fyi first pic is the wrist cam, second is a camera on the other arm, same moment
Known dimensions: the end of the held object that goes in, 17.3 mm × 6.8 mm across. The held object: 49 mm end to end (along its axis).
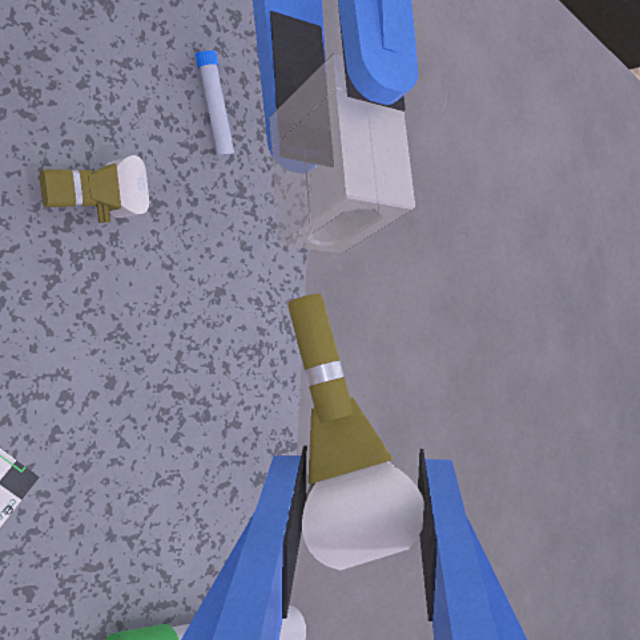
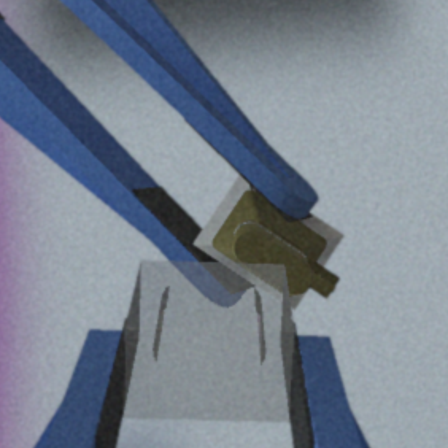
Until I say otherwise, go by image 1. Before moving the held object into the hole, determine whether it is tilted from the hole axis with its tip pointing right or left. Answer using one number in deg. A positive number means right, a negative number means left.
-10.1
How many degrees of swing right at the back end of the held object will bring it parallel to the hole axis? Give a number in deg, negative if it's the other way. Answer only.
-10.1
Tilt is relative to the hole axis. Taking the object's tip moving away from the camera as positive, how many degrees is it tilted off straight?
-8.7°
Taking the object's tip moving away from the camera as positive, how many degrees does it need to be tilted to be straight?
8.7°
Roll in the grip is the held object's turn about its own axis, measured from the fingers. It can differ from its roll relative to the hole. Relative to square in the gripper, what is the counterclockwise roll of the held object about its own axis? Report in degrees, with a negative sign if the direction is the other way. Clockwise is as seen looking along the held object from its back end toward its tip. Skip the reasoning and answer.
-3.4
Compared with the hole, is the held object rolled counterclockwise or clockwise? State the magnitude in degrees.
31.3° counterclockwise
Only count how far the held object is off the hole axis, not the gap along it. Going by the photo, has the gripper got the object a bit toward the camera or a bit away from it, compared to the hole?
A bit away from the camera, 8.0 mm.
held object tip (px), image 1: (304, 301)
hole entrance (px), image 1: (344, 228)
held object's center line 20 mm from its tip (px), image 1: (331, 402)
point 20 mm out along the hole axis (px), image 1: (354, 330)
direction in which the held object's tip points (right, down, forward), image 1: [-0.27, -0.96, 0.12]
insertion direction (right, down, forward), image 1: [-0.11, -0.95, 0.29]
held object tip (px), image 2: (272, 262)
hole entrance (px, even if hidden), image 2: (211, 300)
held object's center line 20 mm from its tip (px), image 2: (270, 250)
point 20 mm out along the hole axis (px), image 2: (213, 260)
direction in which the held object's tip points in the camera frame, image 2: [0.02, -0.03, -1.00]
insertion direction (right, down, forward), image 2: [0.04, 0.20, -0.98]
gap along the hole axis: 11.5 mm
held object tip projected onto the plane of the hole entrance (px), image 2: (275, 286)
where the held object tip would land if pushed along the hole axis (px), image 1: (300, 246)
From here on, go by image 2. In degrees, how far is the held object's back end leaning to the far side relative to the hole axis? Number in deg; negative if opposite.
13.2
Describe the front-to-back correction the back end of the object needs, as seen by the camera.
Leaning toward the camera
